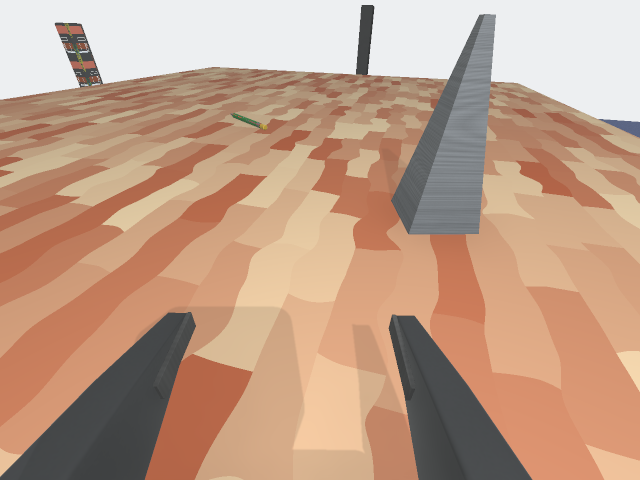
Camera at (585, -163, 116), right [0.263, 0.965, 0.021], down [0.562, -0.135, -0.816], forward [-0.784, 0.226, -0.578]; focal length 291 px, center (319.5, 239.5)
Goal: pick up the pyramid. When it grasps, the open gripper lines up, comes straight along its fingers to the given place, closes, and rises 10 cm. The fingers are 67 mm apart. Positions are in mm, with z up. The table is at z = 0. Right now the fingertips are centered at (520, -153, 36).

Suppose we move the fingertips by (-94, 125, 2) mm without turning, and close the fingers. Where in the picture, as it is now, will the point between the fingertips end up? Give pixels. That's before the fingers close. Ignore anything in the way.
(445, 175)

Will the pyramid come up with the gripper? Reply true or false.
true
